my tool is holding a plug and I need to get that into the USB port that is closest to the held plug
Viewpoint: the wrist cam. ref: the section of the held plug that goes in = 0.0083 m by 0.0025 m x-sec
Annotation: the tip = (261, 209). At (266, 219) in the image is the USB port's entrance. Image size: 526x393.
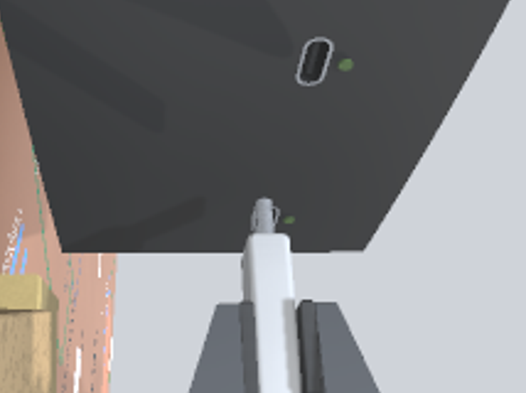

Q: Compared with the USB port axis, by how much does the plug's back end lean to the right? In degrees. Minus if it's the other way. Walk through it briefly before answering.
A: Tip at (261, 209)
20 mm back along its center line: (269, 323)
If it were straight, that would be at (269, 323)
The difference has a component of 0.2 px to the left
At about 6.45 px/mm, that's 0.2 / 6.45 = 0.0 mm
Its back end leans asin(0.0 / 20) = 0° that way
Answer: 0
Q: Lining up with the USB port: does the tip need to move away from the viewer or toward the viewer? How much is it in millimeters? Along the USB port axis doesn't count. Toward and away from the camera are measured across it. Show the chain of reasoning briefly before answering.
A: Tip at (261, 209), USB port at (266, 219)
Gap along the axis ≈ 5.2 mm
Pushed straight in, it lands at (258, 182)
Its miss has a component of 37.9 px toward the viewer
Scale that way ≈ 2.66 px/mm
Offset = 37.9 / 2.66 = 14.2 mm
Answer: away, 14.2 mm
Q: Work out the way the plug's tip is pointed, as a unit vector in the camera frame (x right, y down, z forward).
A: [0.00, -0.89, 0.46]
